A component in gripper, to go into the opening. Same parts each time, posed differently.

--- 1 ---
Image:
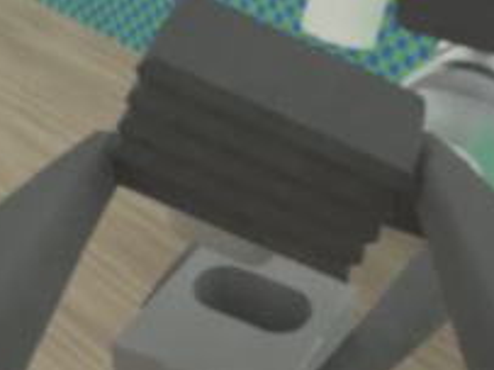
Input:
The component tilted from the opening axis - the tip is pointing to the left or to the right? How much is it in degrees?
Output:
left, 18.0°

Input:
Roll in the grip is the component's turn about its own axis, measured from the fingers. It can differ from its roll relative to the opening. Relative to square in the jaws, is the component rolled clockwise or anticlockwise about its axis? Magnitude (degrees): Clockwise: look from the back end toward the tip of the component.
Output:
clockwise, 12.9°

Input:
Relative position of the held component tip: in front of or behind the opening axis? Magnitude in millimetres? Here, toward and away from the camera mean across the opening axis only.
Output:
0 mm

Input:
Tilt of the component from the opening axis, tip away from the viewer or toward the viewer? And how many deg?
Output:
away, 10.4°

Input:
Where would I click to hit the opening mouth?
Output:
(251, 297)

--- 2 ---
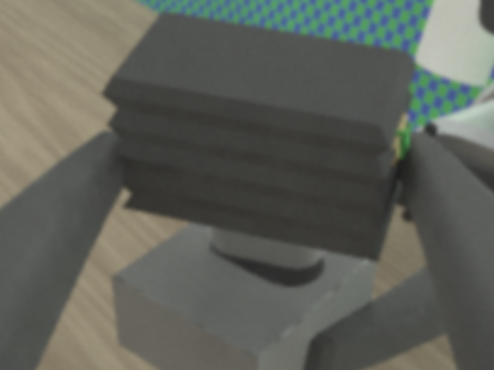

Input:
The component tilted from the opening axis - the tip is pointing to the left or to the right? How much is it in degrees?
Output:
right, 2.1°

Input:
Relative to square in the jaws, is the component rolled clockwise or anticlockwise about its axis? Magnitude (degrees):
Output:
clockwise, 16.2°

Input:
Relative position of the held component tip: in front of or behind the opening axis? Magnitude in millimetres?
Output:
in front, 2 mm

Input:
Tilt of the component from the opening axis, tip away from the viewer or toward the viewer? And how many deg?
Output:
away, 8.1°

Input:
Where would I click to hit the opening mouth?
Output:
(263, 251)

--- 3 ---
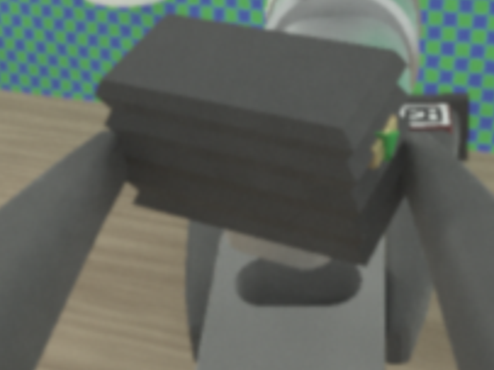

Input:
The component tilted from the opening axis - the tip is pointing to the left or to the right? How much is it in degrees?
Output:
right, 2.0°

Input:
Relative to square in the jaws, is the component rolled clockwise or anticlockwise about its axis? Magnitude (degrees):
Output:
clockwise, 25.8°

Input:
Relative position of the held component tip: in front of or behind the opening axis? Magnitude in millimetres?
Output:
in front, 1 mm

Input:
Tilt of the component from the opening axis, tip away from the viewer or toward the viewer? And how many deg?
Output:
away, 0.5°

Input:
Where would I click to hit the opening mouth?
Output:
(297, 280)

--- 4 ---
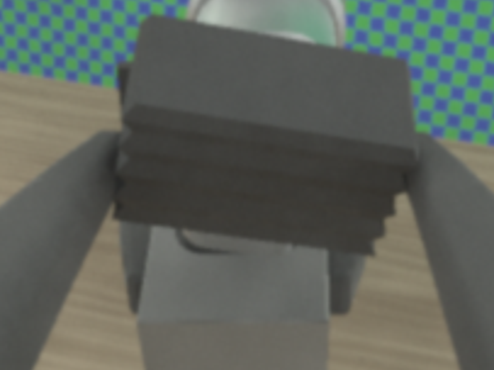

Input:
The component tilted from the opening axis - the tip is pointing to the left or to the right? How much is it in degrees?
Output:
left, 11.3°

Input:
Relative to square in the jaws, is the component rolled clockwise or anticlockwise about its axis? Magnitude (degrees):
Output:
clockwise, 0.9°

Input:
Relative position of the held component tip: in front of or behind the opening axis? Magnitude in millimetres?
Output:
in front, 5 mm

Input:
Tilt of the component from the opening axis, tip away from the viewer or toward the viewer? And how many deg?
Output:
away, 9.4°

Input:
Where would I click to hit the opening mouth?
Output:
(240, 230)

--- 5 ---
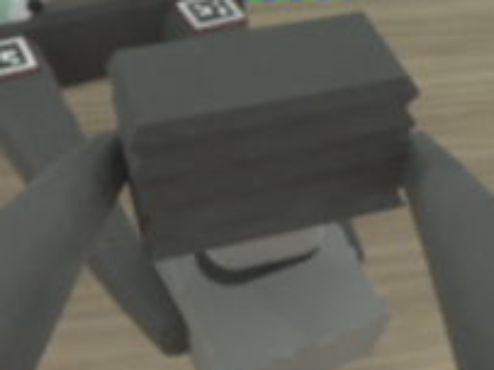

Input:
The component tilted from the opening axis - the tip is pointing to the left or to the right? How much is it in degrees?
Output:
right, 9.7°

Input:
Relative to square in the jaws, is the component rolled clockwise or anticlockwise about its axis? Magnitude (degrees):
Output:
anticlockwise, 17.8°

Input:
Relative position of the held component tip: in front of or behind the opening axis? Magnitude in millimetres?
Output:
in front, 2 mm

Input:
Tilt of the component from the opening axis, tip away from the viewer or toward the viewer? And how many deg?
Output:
toward, 11.3°

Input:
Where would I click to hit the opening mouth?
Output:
(259, 245)

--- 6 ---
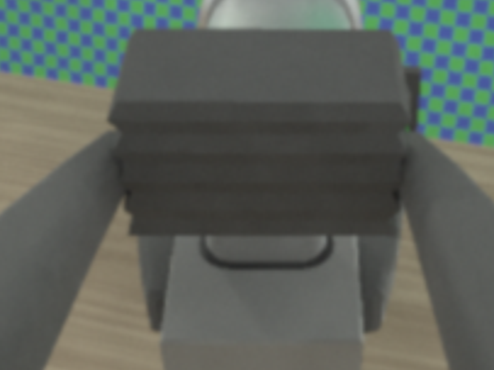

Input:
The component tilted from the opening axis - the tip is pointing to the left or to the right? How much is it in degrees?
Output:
0.0°

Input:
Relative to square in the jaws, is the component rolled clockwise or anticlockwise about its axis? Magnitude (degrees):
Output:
0.0°

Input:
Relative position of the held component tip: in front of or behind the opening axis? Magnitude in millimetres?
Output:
0 mm

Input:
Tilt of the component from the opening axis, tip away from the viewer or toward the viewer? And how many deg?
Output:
0.0°

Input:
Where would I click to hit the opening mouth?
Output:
(266, 243)

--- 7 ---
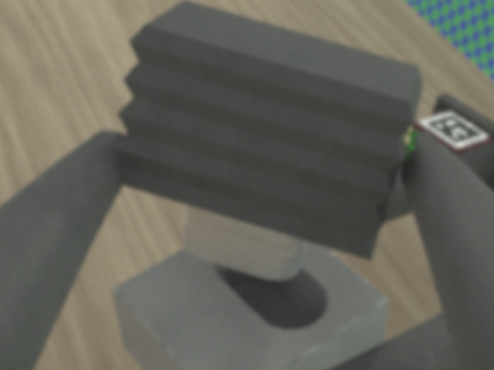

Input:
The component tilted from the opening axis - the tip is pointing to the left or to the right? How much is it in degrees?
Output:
left, 13.9°

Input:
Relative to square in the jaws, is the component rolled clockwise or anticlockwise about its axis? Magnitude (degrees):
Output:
clockwise, 11.4°

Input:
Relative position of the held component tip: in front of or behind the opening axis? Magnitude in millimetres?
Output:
behind, 3 mm

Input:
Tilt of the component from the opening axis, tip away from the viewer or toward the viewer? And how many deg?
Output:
toward, 15.4°

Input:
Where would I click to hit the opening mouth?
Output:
(269, 280)

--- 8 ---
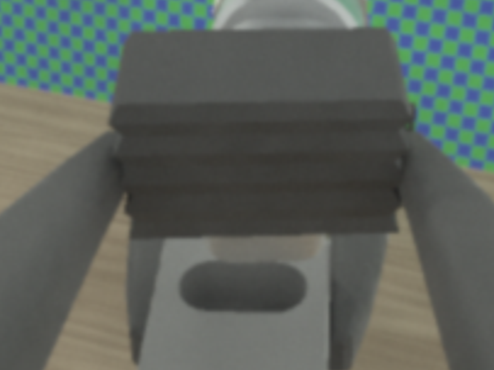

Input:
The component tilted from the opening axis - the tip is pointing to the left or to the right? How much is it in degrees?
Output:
left, 0.4°

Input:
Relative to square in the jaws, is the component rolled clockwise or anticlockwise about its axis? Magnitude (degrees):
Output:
anticlockwise, 2.1°

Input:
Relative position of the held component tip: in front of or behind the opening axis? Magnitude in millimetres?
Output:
in front, 1 mm

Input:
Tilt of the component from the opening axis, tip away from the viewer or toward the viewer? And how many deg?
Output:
0.0°

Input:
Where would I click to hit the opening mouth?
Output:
(243, 286)
